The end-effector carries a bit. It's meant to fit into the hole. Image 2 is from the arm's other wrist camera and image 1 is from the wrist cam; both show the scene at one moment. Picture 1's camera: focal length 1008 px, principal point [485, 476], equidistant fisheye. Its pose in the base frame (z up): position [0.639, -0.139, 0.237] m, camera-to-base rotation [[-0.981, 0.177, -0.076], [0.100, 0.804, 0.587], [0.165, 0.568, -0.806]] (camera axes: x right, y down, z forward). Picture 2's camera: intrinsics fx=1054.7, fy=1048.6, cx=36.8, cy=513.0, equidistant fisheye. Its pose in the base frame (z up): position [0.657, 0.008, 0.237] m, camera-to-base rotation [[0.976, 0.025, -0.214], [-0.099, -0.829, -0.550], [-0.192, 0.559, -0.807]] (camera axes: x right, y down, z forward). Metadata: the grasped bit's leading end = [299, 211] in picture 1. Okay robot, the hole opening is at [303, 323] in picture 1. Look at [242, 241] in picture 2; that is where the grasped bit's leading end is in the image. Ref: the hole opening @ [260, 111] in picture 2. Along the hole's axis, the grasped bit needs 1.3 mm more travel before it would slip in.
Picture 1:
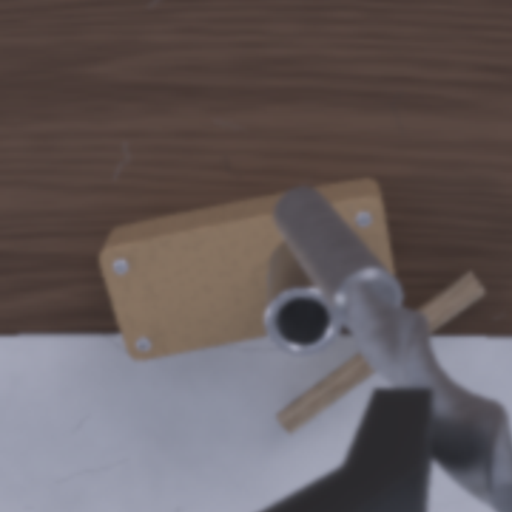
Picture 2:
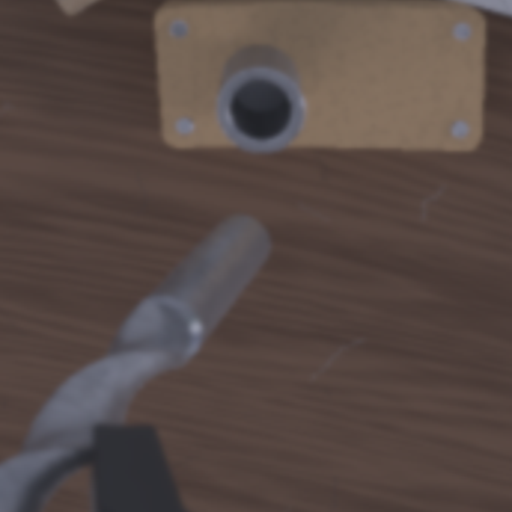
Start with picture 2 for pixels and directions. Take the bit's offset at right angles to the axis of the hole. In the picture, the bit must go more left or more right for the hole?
More right
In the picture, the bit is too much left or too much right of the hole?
Too much left
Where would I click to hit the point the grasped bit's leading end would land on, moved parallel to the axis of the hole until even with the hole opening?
[243, 239]
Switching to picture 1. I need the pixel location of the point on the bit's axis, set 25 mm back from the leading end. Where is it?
[329, 251]
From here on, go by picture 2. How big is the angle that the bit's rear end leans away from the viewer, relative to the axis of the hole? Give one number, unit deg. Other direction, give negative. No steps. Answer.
-1
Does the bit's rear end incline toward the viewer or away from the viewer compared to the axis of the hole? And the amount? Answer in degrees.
Toward, 1 deg
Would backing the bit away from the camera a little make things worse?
Yes
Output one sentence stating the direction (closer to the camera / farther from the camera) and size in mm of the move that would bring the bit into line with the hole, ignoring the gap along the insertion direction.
Move it 27.8 mm closer to the camera.
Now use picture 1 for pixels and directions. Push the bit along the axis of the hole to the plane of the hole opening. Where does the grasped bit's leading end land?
[299, 209]
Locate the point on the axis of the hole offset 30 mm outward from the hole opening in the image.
[304, 387]
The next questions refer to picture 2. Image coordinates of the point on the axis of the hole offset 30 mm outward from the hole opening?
[261, 147]
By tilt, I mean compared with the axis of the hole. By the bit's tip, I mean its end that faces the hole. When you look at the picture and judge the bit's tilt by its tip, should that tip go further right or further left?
The tip should go further left.
